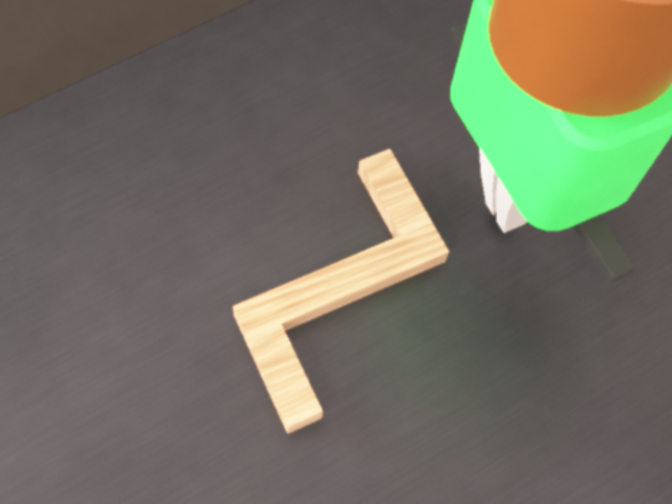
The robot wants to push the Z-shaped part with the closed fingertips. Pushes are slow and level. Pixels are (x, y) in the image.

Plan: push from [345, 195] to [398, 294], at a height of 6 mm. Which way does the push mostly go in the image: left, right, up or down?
down

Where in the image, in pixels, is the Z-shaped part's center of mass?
[341, 283]

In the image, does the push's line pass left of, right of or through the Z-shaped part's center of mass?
Right of it

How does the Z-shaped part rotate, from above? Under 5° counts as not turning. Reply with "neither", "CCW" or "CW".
CW
